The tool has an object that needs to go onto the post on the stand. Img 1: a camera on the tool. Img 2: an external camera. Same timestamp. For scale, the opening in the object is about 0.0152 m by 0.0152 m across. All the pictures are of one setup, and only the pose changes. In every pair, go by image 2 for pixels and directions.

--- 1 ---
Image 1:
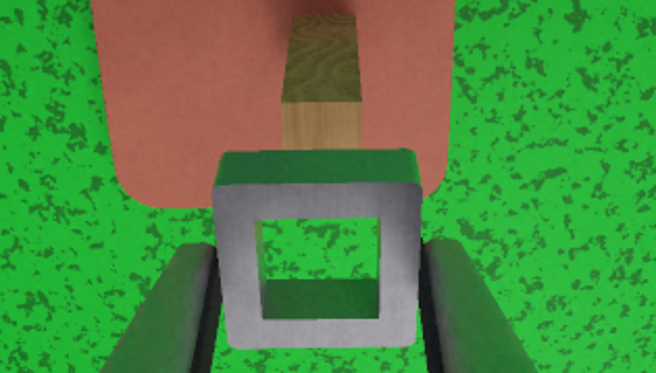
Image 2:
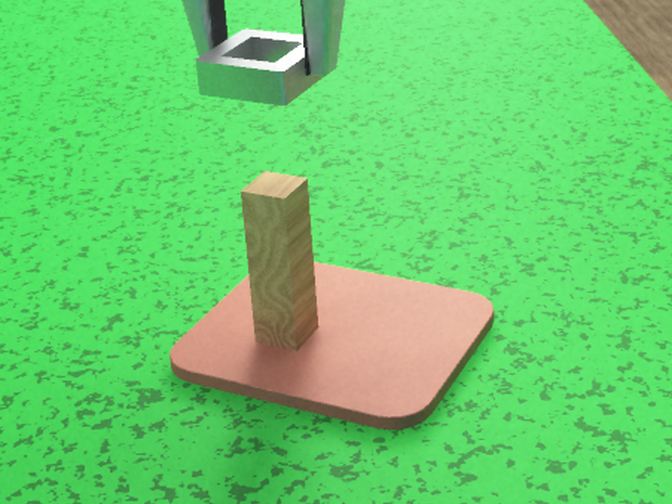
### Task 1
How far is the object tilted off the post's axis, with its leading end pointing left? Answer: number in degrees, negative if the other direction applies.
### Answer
0

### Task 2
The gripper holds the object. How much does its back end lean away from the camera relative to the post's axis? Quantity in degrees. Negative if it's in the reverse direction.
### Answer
0

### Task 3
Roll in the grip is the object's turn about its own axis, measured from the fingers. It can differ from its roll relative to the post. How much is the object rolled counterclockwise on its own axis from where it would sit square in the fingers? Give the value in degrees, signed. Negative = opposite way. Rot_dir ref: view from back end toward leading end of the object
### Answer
0

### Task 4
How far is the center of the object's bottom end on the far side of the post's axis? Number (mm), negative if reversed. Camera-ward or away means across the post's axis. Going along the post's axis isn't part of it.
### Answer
0.0

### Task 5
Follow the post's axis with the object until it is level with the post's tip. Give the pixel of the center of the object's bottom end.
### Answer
(274, 184)

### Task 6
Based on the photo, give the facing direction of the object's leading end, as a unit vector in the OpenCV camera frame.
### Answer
[0.05, 0.90, 0.43]

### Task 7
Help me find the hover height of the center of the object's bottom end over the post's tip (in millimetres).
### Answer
28.1

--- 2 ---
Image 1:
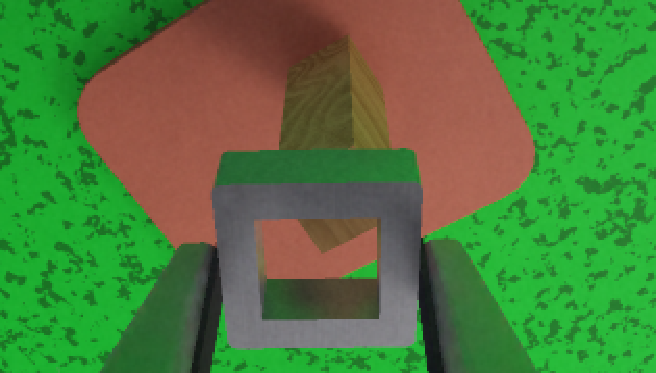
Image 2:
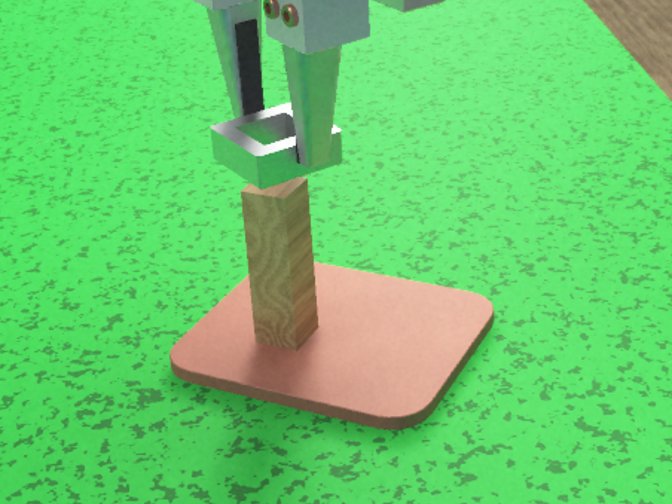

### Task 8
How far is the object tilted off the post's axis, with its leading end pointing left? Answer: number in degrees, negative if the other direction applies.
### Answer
0

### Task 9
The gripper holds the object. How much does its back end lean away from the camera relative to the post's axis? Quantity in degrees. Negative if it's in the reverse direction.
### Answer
0

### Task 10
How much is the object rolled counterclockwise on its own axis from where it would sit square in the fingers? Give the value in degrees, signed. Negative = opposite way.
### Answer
0

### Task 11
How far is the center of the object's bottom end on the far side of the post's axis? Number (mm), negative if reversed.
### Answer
-1.9

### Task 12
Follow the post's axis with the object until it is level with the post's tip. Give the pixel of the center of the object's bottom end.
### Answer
(279, 187)

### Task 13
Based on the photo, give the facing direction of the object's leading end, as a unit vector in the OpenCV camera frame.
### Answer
[0.05, 0.90, 0.43]

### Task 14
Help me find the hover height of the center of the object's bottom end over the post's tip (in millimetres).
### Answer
7.5

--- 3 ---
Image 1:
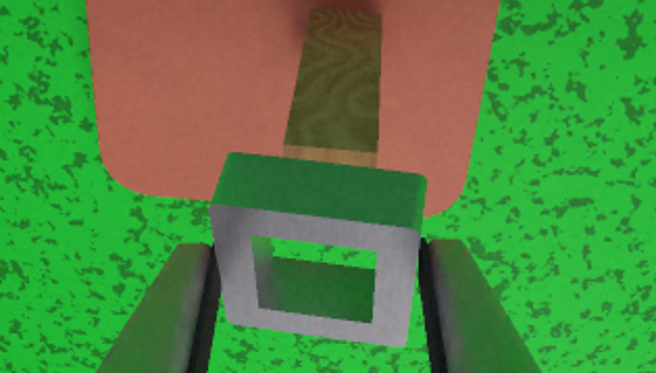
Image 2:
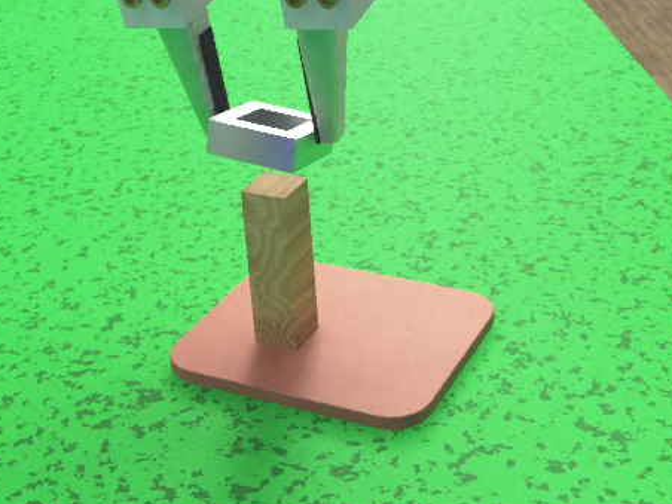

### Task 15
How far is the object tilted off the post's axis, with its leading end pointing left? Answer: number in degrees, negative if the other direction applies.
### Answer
10

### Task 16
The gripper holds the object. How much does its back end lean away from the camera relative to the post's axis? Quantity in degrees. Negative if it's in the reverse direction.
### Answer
7

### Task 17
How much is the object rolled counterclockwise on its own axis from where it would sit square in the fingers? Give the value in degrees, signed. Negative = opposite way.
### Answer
-1

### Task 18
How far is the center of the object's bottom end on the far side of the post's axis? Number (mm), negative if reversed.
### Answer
0.2

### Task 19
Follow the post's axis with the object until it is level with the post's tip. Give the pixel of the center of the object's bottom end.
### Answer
(272, 184)

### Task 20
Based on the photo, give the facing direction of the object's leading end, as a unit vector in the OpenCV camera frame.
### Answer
[-0.11, 0.95, 0.30]

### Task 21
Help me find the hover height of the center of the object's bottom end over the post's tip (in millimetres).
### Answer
8.9

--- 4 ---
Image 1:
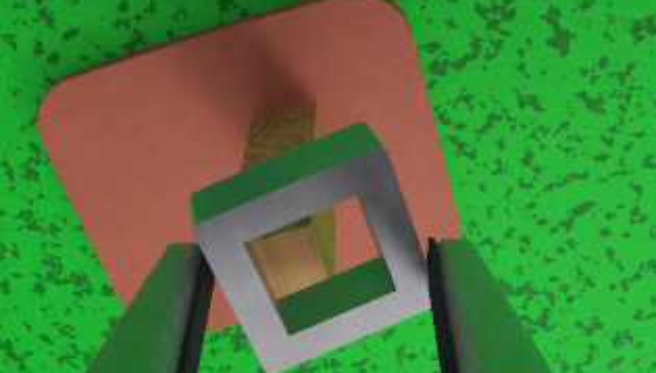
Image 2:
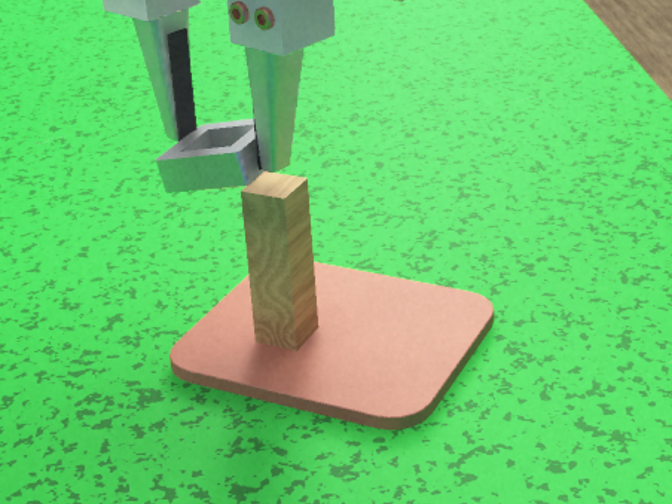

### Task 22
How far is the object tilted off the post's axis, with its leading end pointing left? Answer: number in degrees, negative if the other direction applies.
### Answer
-11

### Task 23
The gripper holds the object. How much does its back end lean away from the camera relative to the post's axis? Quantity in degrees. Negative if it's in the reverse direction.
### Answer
7

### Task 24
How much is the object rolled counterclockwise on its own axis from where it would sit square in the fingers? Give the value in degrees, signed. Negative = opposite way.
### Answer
19

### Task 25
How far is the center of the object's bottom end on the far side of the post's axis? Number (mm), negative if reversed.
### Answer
-3.9

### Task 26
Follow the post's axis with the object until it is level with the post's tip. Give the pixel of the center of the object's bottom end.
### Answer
(231, 195)

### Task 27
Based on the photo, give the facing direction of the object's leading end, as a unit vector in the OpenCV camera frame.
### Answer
[0.24, 0.91, 0.33]

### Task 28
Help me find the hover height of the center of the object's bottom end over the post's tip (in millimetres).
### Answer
7.0
